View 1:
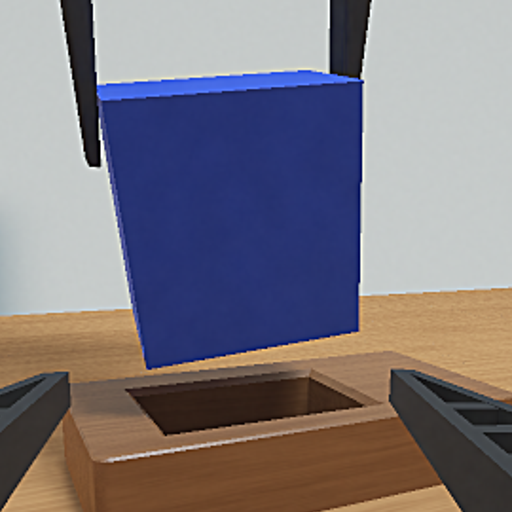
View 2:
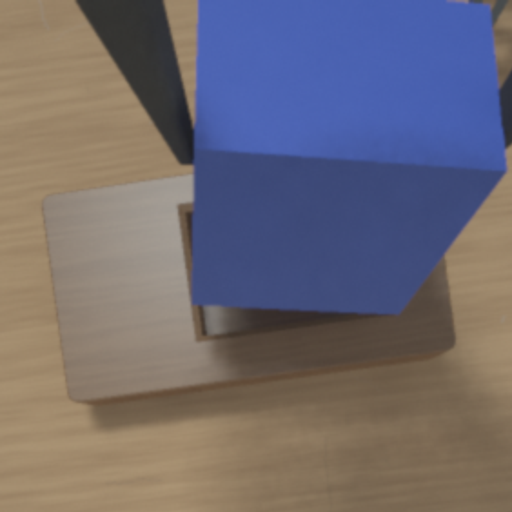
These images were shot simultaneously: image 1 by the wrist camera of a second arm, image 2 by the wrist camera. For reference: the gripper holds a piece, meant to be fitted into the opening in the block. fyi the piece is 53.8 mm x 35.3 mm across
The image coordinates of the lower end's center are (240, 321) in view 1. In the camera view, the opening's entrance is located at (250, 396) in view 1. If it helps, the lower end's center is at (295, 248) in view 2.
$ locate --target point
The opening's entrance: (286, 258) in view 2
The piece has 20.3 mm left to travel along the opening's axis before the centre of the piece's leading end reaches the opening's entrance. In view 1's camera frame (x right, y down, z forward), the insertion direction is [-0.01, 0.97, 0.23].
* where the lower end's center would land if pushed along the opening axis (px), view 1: (240, 394)
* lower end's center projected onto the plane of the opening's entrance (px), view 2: (293, 268)
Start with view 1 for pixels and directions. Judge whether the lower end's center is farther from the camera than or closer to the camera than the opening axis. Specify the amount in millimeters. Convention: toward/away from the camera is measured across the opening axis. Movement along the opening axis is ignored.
farther, 2.1 mm
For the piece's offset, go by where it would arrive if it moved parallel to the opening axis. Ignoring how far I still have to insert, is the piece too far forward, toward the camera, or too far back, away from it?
It's too far back.
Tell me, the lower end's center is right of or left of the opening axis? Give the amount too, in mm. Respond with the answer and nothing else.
left, 2.6 mm
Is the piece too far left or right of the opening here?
left
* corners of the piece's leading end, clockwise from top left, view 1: (132, 312), (312, 283), (358, 332), (146, 370)
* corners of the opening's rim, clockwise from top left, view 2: (184, 209), (372, 182), (389, 308), (201, 335)
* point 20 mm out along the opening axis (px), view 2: (288, 238)
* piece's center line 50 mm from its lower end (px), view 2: (339, 109)
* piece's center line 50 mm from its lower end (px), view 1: (223, 125)
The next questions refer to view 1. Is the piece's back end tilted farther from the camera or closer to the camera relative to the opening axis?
closer
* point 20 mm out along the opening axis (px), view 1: (250, 324)
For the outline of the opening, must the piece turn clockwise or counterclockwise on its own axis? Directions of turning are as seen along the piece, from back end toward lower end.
counterclockwise
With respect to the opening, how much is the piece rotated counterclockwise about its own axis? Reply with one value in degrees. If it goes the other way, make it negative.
-8
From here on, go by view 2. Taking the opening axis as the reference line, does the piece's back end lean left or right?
right
